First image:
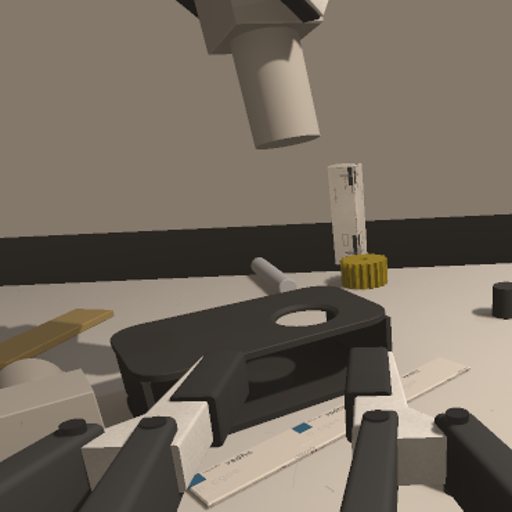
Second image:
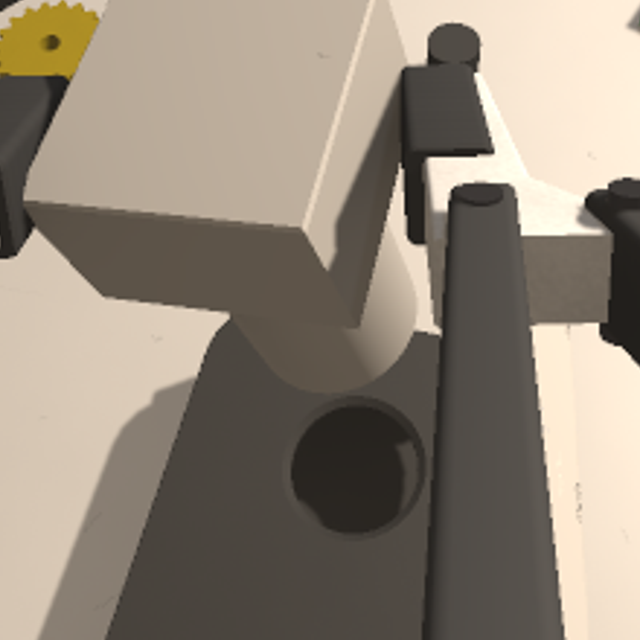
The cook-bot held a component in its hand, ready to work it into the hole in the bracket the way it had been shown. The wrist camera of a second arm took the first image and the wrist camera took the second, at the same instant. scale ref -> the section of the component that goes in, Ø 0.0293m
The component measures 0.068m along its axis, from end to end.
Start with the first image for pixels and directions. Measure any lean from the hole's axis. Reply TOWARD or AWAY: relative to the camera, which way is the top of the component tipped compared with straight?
AWAY
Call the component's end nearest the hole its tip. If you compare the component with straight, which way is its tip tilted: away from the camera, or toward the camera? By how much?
Toward the camera, 9 degrees
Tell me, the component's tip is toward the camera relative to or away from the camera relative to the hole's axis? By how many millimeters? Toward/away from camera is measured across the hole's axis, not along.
1.0 mm away
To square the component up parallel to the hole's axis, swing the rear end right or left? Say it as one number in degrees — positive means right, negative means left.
7
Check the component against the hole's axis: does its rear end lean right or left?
Left
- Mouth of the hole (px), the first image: x=305, y=314
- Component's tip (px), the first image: x=288, y=142
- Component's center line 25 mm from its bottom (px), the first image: x=273, y=80
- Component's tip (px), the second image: x=336, y=313
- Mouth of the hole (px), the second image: x=354, y=465
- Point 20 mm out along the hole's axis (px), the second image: x=350, y=437
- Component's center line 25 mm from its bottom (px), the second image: x=297, y=246
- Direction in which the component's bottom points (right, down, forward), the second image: [0.19, 0.57, 0.80]
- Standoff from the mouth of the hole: 80.1 mm
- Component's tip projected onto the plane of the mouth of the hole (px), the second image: x=353, y=459
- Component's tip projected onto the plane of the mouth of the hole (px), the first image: x=307, y=313
